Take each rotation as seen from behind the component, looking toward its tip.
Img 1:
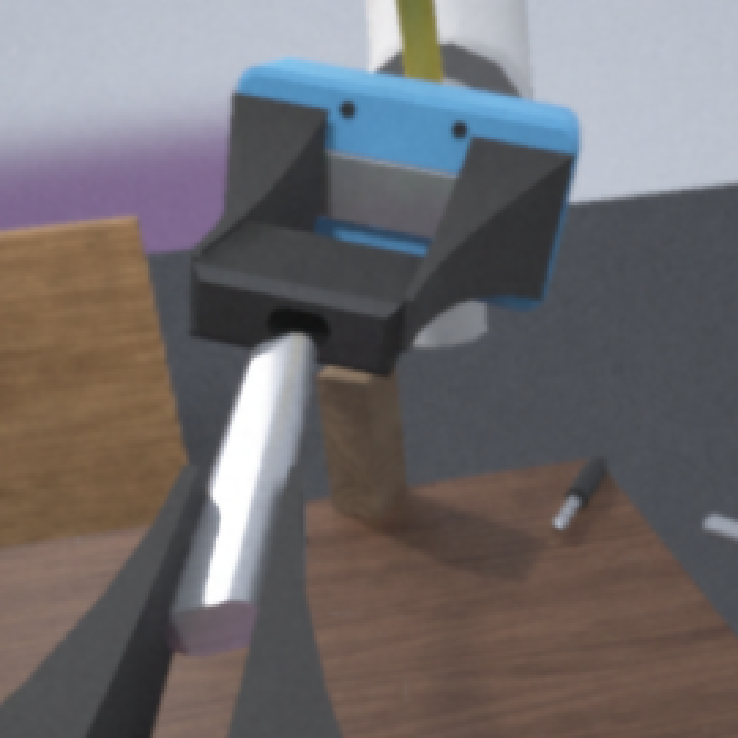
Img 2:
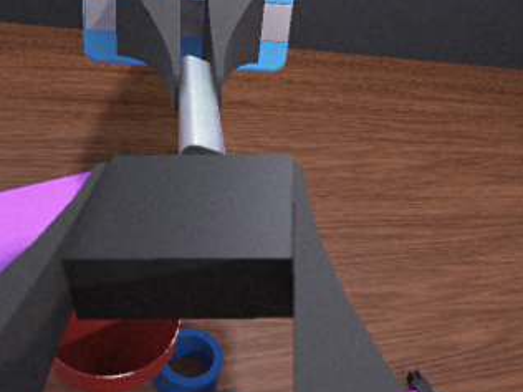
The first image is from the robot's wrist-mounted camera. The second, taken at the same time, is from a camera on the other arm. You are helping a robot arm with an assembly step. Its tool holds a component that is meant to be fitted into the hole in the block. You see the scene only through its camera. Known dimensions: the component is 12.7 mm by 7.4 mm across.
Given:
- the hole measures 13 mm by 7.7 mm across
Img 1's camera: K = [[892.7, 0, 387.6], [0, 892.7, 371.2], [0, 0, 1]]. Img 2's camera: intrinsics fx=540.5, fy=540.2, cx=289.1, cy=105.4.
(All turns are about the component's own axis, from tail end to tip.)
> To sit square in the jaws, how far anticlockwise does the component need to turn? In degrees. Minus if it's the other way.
-19
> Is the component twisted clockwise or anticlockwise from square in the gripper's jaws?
Anticlockwise
